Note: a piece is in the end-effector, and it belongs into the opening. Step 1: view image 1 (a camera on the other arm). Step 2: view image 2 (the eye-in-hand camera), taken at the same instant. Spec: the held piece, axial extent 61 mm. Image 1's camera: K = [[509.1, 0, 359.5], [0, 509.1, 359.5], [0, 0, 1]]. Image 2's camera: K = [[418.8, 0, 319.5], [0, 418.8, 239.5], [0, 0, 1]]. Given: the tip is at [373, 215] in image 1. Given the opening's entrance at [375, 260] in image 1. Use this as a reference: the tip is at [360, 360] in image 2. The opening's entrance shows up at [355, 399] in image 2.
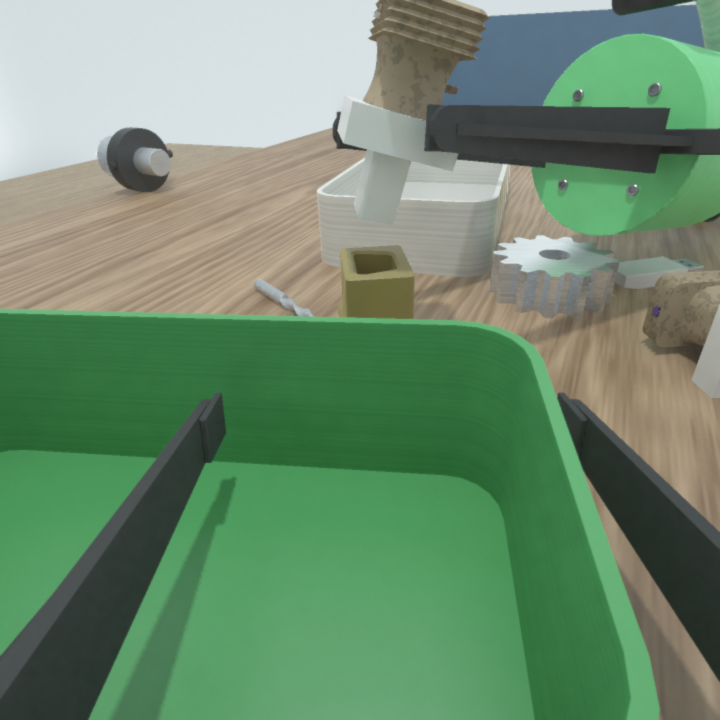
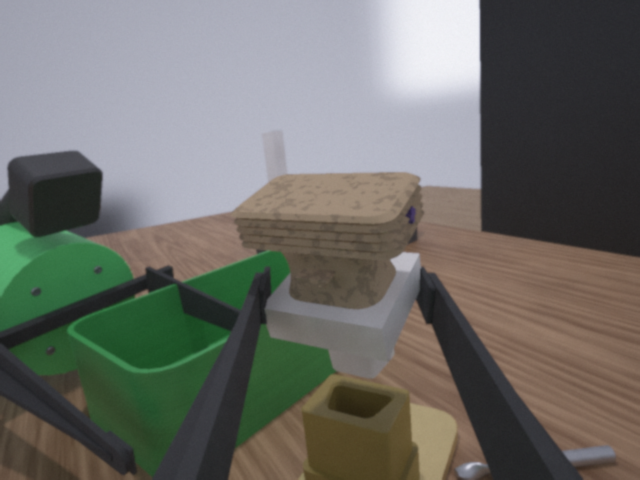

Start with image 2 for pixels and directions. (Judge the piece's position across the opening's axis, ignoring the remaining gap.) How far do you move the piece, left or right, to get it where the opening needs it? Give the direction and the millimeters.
3 mm left
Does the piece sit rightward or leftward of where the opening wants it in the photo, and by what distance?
Rightward, 3 mm
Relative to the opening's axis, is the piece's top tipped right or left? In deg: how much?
5.7 degrees left
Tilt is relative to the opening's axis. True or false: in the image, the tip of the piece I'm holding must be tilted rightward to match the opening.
False
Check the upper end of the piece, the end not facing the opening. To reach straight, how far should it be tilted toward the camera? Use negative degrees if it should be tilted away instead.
-15.2°
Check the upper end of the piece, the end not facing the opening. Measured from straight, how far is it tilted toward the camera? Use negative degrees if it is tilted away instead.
15.2°
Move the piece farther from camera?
Yes
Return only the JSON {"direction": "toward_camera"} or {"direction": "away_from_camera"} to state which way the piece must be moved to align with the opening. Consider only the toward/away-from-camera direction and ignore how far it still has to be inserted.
{"direction": "away_from_camera"}
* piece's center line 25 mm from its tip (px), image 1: [393, 138]
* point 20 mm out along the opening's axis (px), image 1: [374, 203]
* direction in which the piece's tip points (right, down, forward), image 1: [-0.24, 0.85, 0.46]
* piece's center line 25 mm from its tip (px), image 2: [346, 300]
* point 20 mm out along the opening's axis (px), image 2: [350, 346]
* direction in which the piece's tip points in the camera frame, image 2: [0.21, 0.85, 0.48]
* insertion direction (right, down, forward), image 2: [0.10, 0.97, 0.24]
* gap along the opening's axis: 15 mm
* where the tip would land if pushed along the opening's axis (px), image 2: [363, 401]
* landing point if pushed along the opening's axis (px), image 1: [374, 258]
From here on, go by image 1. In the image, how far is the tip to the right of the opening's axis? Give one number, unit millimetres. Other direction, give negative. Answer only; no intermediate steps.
0
